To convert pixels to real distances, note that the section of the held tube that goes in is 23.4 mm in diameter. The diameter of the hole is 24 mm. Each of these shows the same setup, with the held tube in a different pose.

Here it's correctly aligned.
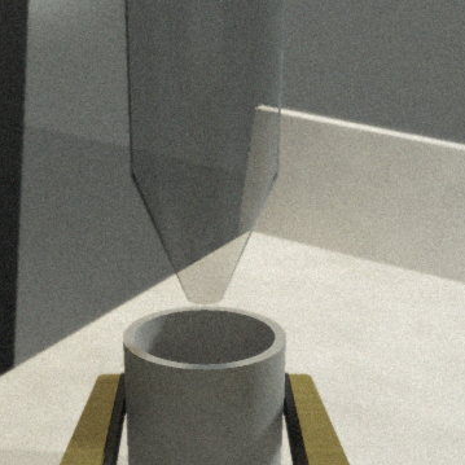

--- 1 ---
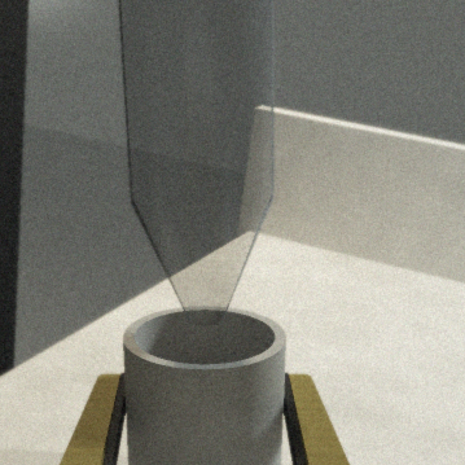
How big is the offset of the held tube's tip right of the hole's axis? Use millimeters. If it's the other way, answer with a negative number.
0.3
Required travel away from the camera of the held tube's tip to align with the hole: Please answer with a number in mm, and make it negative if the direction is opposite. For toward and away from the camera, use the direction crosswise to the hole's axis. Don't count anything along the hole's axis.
-2.2
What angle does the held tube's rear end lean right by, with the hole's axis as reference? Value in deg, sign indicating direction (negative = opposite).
-1.8
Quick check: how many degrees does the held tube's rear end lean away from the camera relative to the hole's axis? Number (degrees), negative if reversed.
2.7
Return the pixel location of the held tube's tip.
(206, 320)
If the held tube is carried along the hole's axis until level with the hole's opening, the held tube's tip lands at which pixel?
(206, 330)

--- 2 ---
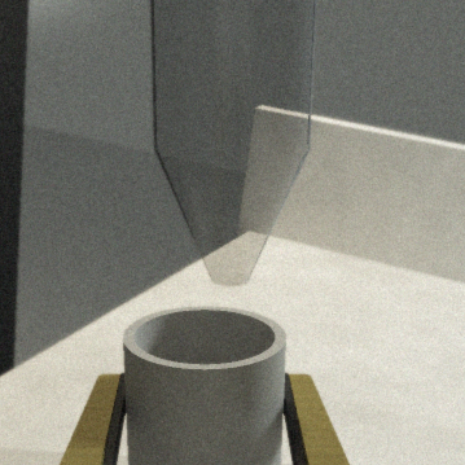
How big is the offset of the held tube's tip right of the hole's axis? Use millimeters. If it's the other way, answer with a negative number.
4.1
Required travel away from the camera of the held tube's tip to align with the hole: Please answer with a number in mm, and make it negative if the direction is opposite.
5.8
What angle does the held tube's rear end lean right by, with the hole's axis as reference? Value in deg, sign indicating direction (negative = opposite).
0.0
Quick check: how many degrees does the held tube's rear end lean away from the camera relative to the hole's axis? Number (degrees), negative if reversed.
0.0
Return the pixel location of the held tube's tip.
(230, 280)
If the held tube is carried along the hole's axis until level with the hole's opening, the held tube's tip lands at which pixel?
(229, 348)

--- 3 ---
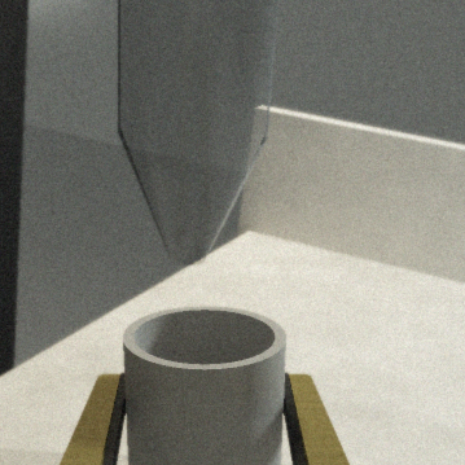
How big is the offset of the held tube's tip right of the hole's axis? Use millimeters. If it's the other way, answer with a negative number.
-2.8
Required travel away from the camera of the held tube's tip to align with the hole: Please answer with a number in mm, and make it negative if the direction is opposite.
-2.3
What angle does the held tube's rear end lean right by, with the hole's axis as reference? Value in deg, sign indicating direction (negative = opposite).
2.7
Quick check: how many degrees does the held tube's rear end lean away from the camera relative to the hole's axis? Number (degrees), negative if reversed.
-3.7
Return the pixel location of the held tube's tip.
(187, 258)
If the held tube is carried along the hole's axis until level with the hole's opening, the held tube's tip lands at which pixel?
(188, 330)

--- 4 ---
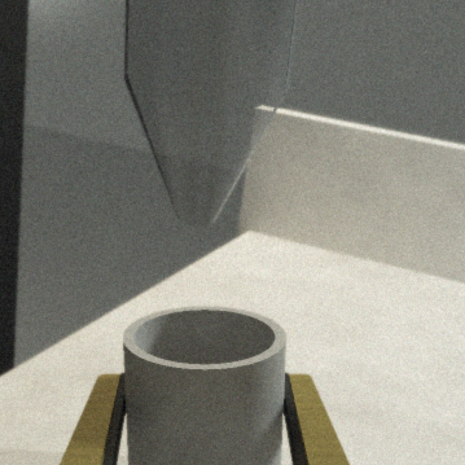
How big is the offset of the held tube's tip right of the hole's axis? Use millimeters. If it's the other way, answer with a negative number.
-1.3
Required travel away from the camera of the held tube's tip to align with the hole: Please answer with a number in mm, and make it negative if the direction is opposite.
5.9
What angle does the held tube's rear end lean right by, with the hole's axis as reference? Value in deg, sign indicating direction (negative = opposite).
4.0
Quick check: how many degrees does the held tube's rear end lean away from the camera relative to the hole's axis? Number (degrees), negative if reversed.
-7.8
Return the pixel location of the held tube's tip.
(196, 218)
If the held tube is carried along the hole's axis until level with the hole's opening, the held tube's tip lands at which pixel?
(196, 349)

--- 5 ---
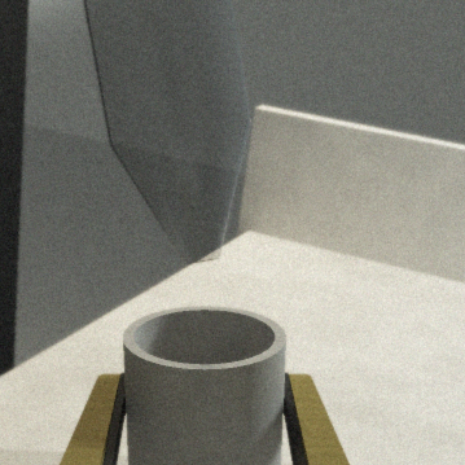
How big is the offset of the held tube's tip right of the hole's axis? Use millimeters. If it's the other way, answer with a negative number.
-0.4
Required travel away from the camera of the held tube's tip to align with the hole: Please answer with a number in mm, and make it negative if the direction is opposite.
-2.3
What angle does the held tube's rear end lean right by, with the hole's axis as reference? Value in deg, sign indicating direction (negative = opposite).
-9.8
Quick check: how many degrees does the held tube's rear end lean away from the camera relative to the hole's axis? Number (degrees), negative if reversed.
16.1
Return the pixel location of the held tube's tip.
(202, 261)
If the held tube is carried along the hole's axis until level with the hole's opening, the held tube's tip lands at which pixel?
(202, 330)

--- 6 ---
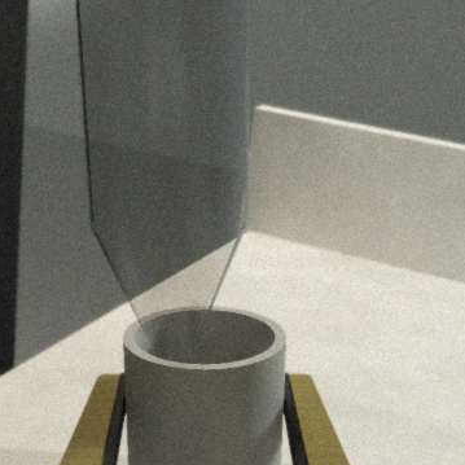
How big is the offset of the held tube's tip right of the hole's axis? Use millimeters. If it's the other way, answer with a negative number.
-5.0
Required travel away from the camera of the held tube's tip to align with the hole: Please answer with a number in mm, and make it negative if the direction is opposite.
12.4
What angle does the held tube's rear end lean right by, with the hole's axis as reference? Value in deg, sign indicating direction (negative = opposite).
-0.9
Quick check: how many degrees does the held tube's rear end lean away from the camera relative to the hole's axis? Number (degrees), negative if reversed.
1.7
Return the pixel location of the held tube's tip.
(173, 353)
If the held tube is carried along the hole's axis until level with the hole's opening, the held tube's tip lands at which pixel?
(174, 365)
